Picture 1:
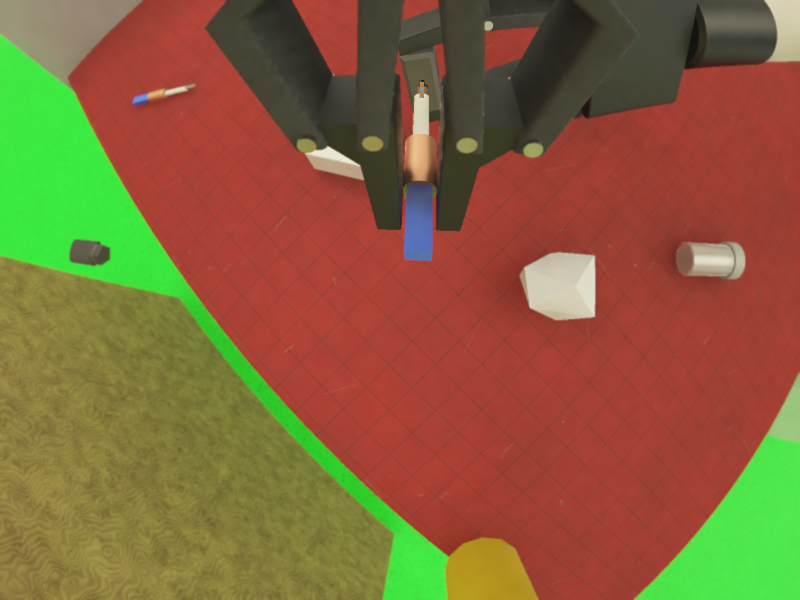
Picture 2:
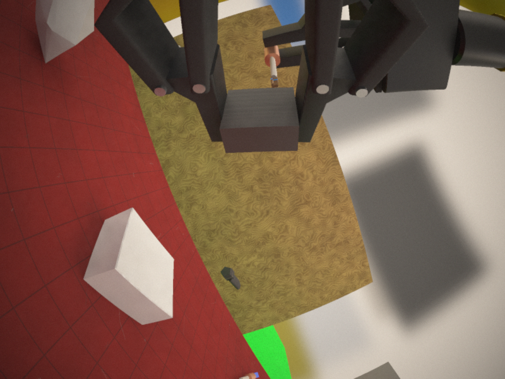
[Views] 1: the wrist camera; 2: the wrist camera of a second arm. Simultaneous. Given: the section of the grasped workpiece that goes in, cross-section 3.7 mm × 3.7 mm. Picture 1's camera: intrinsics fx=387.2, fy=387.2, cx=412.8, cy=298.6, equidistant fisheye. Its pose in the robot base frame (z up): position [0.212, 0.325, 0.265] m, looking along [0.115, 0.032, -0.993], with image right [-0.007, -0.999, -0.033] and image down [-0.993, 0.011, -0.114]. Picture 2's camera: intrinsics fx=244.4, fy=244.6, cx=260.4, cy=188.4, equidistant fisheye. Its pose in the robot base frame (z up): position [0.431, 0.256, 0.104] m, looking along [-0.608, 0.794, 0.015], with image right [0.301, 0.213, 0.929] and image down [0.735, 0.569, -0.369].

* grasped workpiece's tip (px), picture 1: [422, 85]
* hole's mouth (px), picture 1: [422, 84]
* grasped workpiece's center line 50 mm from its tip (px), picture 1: [420, 170]
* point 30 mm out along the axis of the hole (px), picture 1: [423, 124]
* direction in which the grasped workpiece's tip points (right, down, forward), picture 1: [0.03, -0.91, 0.41]
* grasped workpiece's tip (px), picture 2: [275, 86]
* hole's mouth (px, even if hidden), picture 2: [263, 97]
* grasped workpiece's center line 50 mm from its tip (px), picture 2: [271, 53]
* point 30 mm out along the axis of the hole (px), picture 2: [264, 71]
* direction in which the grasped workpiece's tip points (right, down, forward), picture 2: [0.00, 0.80, -0.60]
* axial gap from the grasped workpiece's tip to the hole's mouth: 10.4 mm
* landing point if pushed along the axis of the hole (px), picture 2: [275, 96]
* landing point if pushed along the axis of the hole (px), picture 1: [421, 72]
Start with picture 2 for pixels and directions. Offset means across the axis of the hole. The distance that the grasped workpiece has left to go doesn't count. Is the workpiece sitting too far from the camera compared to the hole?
No
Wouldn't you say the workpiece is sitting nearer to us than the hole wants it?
Yes
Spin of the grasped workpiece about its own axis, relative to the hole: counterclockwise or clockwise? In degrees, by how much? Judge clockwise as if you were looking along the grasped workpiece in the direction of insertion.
Unclear from this view: probably between 27 degrees clockwise and 6 degrees counterclockwise. I'd look again from closer, or from another side.
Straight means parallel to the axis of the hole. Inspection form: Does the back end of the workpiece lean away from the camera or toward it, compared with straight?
The back end leans 2° away from the camera.
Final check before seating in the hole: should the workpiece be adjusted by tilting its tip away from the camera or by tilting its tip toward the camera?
It should be adjusted by tilting its tip 2° away from the camera.
